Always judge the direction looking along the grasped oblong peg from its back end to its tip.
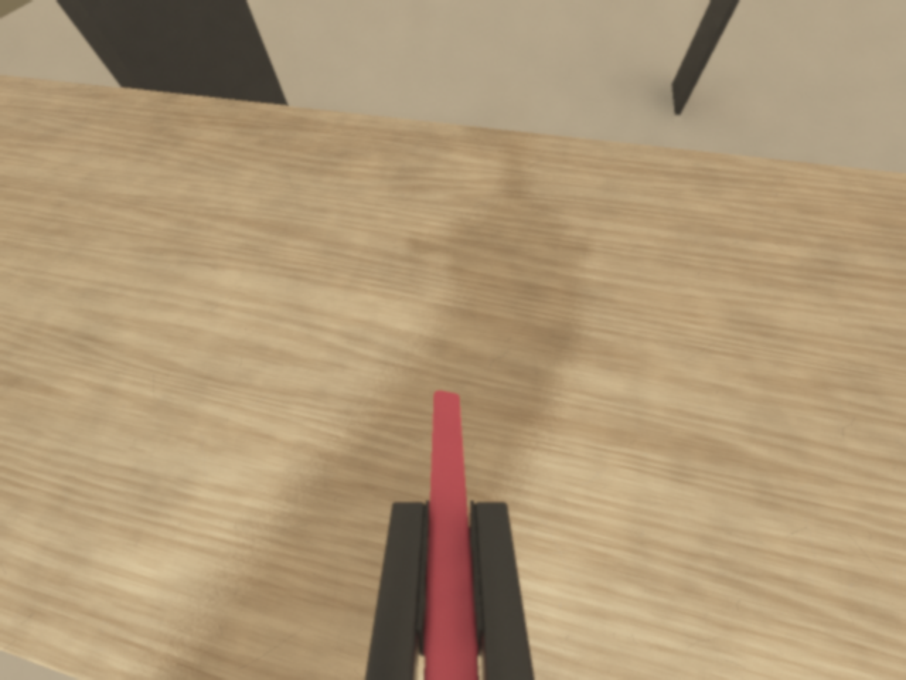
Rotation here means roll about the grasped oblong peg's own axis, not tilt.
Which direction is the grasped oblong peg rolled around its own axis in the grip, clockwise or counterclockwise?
Clockwise

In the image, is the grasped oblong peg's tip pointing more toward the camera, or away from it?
Away
